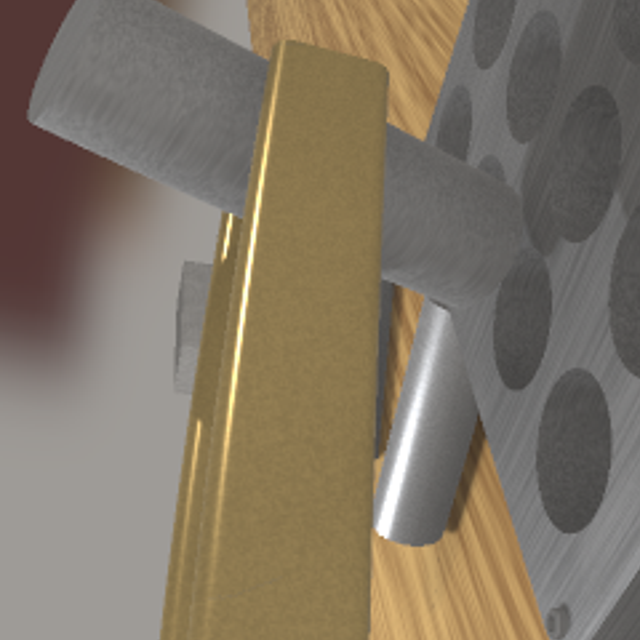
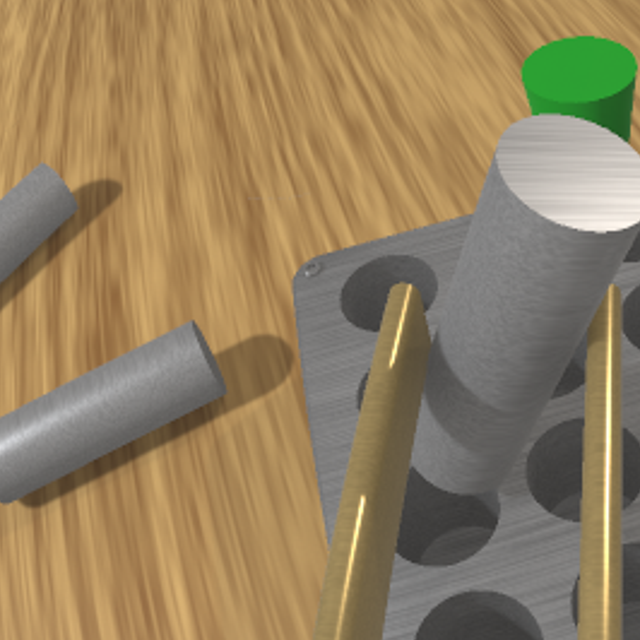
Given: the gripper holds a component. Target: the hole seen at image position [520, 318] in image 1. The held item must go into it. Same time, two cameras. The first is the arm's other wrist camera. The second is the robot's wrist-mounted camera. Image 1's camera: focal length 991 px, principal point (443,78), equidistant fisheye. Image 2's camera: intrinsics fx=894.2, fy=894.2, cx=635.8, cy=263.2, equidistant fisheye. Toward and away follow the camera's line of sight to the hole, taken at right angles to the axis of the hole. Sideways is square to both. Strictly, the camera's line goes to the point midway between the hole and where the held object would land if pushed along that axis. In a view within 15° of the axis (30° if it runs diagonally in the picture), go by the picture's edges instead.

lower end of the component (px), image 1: (476,243)
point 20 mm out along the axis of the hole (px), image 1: (395,304)
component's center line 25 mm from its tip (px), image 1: (344,183)
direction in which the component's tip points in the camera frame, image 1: [0.76, 0.43, 0.50]
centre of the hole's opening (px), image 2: (439,511)
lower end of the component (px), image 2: (461,443)
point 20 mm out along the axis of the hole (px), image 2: (414,456)
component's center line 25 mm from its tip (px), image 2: (493,366)
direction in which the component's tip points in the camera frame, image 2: [-0.35, 0.64, 0.68]
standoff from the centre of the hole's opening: 8 mm
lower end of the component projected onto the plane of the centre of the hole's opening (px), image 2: (469,465)
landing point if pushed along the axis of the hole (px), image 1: (524,250)
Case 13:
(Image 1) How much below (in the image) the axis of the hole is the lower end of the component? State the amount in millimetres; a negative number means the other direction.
-11
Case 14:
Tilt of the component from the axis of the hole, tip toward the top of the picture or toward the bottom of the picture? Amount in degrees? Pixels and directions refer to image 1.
13° down
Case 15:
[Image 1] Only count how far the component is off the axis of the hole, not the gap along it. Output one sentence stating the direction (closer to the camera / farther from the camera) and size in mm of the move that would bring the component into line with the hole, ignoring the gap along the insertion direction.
Move it 2 mm closer to the camera.
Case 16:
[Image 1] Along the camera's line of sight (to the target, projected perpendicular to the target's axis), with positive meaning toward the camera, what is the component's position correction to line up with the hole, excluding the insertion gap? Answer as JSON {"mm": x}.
{"mm": 2}
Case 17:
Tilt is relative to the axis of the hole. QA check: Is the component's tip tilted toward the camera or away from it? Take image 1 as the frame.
The tip is tilted 18° away from the camera.
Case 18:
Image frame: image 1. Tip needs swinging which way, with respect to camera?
Toward the camera.
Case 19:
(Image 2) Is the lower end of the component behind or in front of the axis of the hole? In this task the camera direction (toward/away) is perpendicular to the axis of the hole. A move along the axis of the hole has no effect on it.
behind
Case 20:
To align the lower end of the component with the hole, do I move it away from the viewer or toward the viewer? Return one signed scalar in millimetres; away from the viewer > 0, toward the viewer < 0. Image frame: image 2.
-7
